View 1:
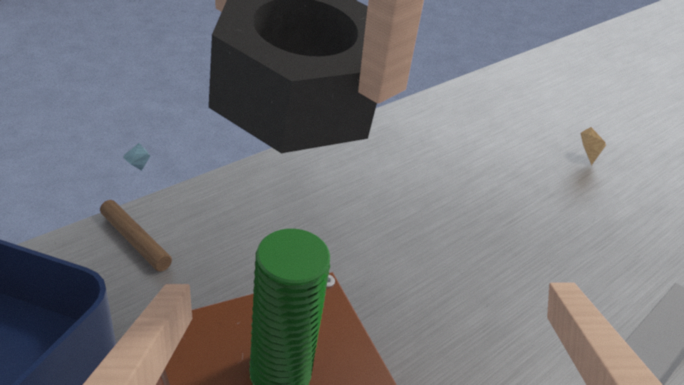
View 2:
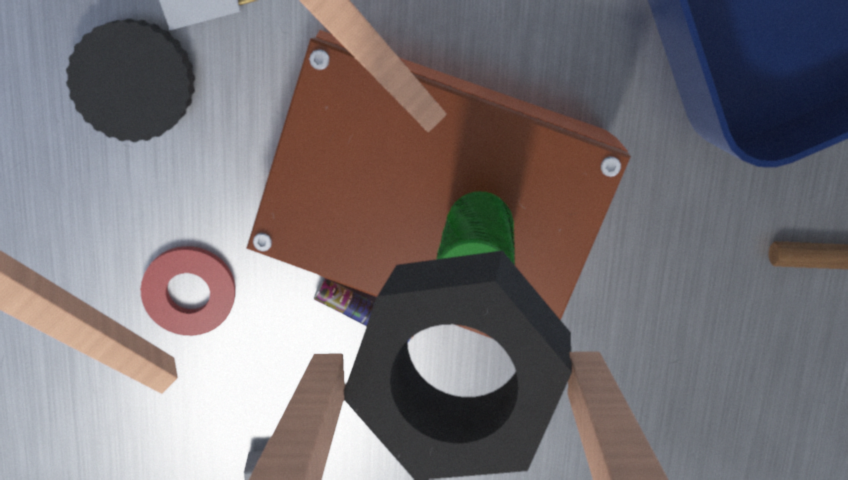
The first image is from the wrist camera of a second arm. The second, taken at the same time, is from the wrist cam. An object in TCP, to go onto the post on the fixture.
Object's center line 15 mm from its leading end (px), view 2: (456, 373)
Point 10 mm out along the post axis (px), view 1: (296, 230)
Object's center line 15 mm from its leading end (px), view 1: (303, 45)
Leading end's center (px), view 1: (295, 96)
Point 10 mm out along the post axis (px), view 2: (472, 291)

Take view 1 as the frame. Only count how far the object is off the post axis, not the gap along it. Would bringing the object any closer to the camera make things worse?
Yes

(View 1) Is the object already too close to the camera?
Yes

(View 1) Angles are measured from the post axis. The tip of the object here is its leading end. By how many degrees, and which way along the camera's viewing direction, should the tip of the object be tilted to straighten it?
2° toward the camera
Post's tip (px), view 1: (293, 253)
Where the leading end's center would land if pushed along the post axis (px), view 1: (279, 261)
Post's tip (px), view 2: (473, 280)
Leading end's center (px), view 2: (464, 343)
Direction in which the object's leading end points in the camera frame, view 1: [-0.17, 0.70, 0.69]
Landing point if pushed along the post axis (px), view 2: (474, 260)

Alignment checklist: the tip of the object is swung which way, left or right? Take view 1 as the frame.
left

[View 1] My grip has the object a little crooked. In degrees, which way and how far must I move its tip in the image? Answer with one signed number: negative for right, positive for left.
-3°

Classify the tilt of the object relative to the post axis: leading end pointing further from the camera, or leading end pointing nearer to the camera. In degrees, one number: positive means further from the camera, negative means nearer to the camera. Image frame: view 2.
-1

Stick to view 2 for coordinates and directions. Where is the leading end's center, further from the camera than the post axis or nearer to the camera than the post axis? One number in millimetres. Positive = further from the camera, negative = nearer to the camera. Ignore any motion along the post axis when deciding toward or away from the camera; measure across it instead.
-5.7

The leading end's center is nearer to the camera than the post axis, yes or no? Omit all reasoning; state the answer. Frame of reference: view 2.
Yes
